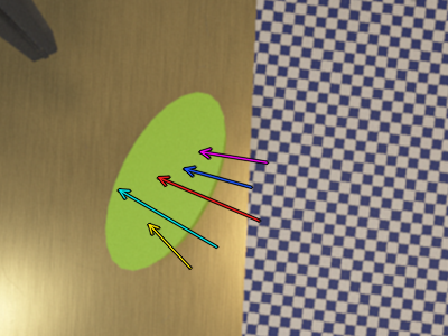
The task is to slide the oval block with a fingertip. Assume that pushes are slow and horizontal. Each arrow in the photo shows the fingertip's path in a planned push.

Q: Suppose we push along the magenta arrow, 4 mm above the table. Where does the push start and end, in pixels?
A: From (267, 162) to (200, 151)

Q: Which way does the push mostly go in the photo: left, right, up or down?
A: left

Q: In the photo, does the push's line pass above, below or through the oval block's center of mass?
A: Above it

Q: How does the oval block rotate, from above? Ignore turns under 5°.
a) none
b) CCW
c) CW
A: b
